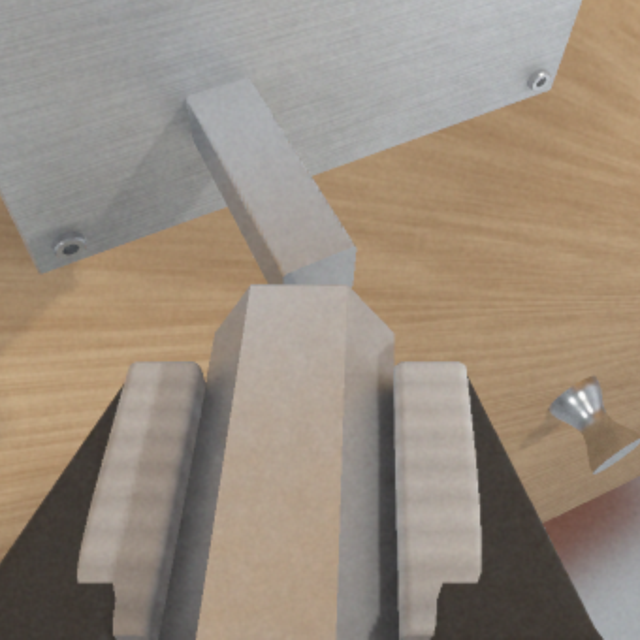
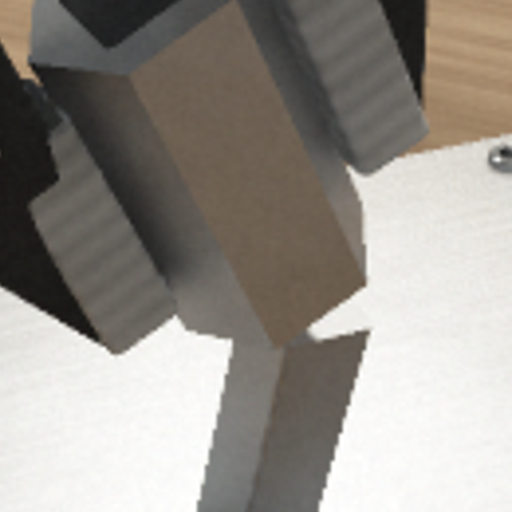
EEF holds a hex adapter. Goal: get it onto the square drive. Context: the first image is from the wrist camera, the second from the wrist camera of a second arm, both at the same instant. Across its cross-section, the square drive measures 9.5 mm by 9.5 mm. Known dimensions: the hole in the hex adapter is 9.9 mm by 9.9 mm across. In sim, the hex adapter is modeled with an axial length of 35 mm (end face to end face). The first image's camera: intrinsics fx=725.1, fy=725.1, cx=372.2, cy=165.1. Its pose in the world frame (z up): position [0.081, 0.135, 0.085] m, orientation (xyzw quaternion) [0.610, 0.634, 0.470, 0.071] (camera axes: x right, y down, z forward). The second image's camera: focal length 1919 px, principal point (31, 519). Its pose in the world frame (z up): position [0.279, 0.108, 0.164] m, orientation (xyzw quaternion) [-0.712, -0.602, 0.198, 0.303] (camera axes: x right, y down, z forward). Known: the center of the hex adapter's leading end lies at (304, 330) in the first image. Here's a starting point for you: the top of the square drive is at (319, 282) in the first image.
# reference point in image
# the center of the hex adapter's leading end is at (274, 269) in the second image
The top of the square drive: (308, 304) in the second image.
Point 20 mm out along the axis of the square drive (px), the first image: (404, 428)
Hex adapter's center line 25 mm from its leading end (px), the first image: (284, 571)
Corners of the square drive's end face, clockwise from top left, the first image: (282, 275), (356, 244), (352, 287), (284, 317)
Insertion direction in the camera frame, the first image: [-0.48, -0.68, 0.55]
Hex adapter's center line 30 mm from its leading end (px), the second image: (156, 37)
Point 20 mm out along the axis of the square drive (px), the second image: (351, 134)
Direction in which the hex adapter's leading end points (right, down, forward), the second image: [0.42, 0.54, 0.73]
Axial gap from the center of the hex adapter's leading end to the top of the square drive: 5.2 mm
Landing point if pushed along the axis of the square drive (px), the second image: (265, 311)
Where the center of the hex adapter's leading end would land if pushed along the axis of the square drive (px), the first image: (285, 294)
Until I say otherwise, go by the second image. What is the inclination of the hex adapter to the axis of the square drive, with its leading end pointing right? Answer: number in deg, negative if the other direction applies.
+27
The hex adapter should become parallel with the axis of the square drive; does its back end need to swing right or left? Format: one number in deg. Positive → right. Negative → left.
+27
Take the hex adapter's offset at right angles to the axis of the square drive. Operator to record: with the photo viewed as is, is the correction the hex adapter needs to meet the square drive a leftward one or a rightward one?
Rightward
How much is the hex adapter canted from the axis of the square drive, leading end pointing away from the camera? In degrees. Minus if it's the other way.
+14
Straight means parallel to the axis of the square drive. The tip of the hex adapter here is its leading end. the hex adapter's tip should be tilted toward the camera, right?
yes
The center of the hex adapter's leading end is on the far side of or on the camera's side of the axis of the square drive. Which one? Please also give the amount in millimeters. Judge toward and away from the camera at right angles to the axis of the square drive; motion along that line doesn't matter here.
Camera's side, 2.4 mm
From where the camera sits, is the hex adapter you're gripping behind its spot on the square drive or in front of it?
In front
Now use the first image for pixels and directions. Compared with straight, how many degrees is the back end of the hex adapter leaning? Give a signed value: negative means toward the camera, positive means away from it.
-15°
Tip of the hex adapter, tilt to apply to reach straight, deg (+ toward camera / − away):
15°
